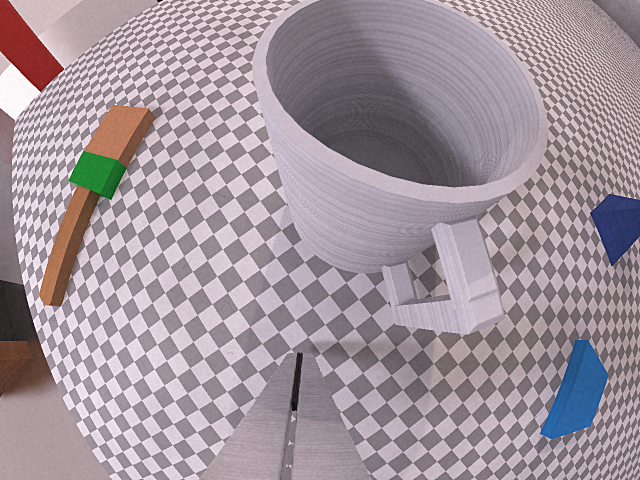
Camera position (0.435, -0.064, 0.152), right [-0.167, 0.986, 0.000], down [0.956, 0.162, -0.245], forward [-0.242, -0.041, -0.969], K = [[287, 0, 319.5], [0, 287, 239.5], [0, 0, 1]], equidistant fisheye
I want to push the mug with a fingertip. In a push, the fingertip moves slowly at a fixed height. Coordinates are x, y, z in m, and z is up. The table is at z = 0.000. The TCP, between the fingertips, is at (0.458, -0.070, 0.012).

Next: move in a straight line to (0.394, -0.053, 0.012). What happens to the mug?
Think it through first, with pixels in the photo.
The push goes from (300, 356) to (354, 235).
In the photo, it goes mostly up.
The center of mass is at (382, 173). Projected to the push's height, it's at (370, 201).
The push's line passes through the center of mass.
Pushing up, through the center of mass, slides it with almost no turn.
Answer: It slides along with almost no turn.
